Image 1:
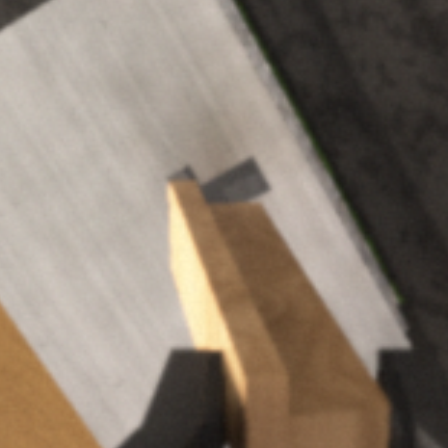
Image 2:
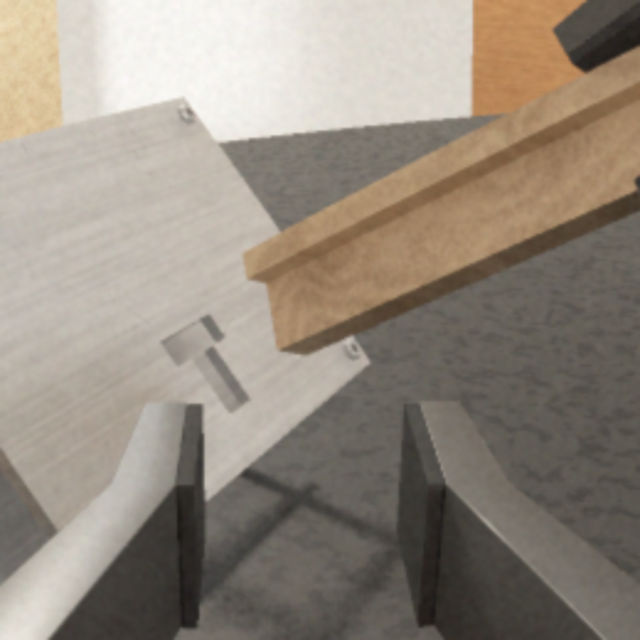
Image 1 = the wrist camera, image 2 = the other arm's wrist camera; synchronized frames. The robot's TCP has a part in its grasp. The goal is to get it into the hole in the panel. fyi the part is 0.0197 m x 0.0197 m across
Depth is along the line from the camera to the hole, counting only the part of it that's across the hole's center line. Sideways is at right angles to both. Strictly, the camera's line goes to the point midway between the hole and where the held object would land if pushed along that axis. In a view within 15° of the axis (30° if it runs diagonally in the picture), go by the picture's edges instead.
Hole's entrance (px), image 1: (225, 193)
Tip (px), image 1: (215, 223)
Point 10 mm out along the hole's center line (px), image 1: (223, 204)
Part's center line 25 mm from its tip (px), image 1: (233, 260)
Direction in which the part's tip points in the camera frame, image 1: [-0.16, -0.39, 0.90]
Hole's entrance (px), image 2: (212, 367)
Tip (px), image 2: (283, 307)
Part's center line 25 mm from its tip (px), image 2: (380, 261)
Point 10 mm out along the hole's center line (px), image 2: (245, 344)
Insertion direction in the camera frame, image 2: [-0.68, 0.46, 0.58]
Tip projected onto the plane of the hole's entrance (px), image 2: (209, 360)
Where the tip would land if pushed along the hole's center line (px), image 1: (219, 196)
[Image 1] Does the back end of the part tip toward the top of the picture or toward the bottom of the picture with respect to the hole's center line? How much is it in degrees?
Down, 1°
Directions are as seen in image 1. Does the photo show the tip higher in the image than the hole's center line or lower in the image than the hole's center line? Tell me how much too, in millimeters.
Lower, 0.7 mm
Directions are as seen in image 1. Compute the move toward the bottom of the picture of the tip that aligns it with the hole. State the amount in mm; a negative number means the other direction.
-0.7
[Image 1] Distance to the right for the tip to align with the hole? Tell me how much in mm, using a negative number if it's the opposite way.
+1.4
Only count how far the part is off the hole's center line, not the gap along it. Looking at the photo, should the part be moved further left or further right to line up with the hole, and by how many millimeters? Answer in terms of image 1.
Further right, 1.4 mm
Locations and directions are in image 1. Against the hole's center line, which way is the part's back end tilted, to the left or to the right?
Right
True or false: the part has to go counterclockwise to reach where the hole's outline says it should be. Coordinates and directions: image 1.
True.
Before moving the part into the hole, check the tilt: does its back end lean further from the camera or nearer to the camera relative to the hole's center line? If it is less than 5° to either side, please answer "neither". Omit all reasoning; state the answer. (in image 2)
Nearer
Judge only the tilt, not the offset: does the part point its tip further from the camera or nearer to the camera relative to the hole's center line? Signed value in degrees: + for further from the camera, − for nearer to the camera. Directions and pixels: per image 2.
+6
